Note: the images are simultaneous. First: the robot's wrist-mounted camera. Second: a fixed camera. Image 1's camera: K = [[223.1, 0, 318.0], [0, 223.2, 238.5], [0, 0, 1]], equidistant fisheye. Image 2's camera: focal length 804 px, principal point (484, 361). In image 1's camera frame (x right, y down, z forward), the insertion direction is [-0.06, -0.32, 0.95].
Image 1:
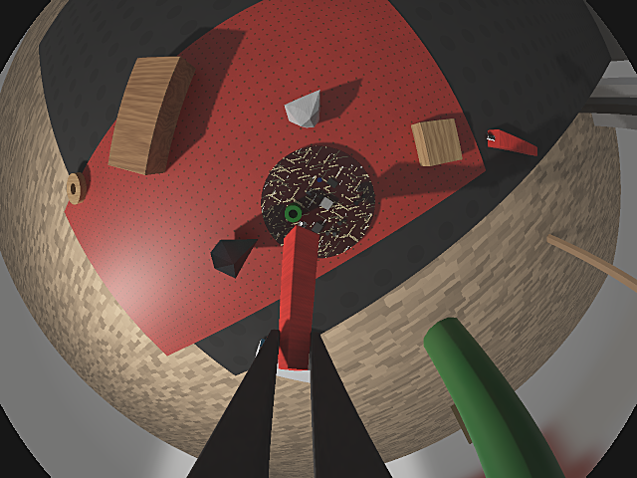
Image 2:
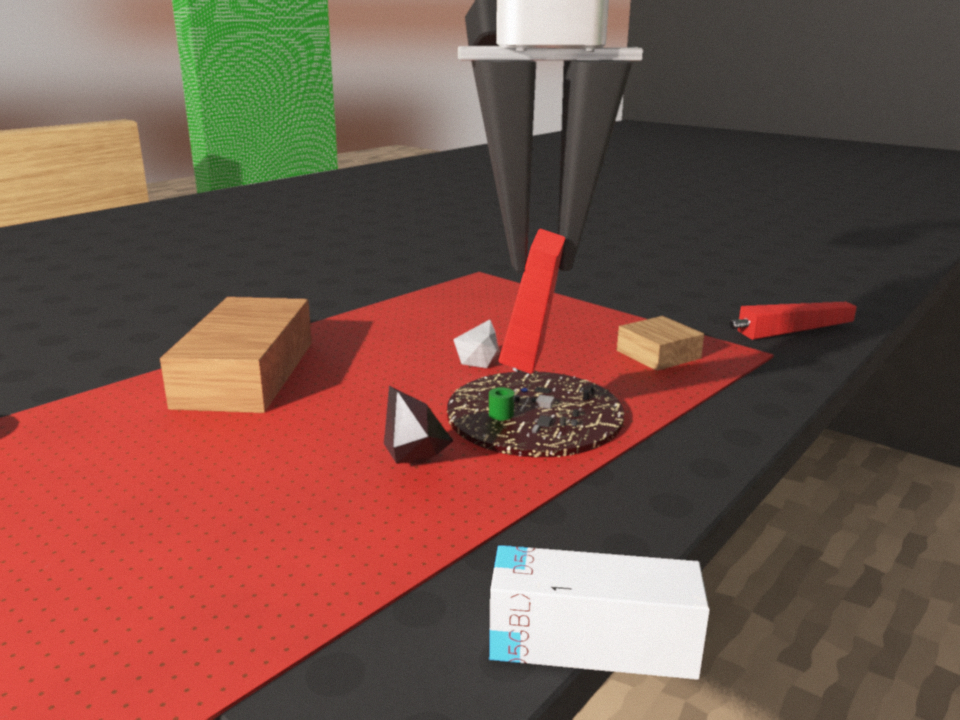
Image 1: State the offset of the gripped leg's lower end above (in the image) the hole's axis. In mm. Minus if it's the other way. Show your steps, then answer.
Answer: Leading end at (302, 223), hole at (293, 213)
Gap along the axis ≈ 19.8 mm
Pushed straight in, it lands at (302, 218)
Its miss has a component of 5.0 px toward the bottom of the picture
Scale that way ≈ 1.0 px/mm
Offset = 5.0 / 1.0 = 5.0 mm
=> -5.0
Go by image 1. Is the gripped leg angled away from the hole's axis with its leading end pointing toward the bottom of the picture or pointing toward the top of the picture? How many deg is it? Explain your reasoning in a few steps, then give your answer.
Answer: Leading end at (302, 223)
50 mm back along its center line: (298, 273)
If it were straight, that would be at (301, 242)
The difference has a component of 35.3 px toward the bottom of the picture
At about 1.28 px/mm, that's 35.3 / 1.28 = 27.6 mm
Its tail end leans asin(27.6 / 50) = 34° that way, so its leading end points toward the top of the picture
=> Up, 34 deg
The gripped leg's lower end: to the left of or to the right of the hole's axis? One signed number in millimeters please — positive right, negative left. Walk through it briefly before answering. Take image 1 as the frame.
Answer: Leading end at (302, 223), hole at (293, 213)
Gap along the axis ≈ 19.8 mm
Pushed straight in, it lands at (302, 218)
Its miss has a component of 9.5 px right
Scale that way ≈ 1.03 px/mm
Offset = 9.5 / 1.03 = 9.2 mm
=> 9.2
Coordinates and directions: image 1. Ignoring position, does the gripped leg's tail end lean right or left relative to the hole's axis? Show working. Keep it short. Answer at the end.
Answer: Leading end at (302, 223)
50 mm back along its center line: (298, 273)
If it were straight, that would be at (301, 242)
The difference has a component of 4.3 px left
At about 1.39 px/mm, that's 4.3 / 1.39 = 3.1 mm
Its tail end leans asin(3.1 / 50) = 4° that way, so its leading end points right
=> Left
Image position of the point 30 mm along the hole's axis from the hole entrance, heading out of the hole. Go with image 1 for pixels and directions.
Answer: (291, 221)
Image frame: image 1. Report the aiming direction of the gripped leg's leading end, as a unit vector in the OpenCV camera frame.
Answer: [0.02, -0.79, 0.62]
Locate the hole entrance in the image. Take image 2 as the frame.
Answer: (501, 392)
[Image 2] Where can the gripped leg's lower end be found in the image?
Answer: (518, 367)
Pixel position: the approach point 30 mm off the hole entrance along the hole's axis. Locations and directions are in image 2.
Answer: (502, 351)
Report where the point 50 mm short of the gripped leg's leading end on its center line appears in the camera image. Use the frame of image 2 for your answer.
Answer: (529, 322)
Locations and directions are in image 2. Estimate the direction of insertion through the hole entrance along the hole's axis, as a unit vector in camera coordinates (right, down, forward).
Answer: [-0.01, 0.92, 0.39]
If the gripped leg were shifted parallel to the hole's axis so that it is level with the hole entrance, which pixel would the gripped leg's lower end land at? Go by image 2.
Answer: (517, 394)
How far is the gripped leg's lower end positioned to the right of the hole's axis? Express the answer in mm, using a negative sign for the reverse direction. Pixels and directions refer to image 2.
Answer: 10.4
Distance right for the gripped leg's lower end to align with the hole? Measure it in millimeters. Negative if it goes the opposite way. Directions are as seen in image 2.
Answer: -10.4
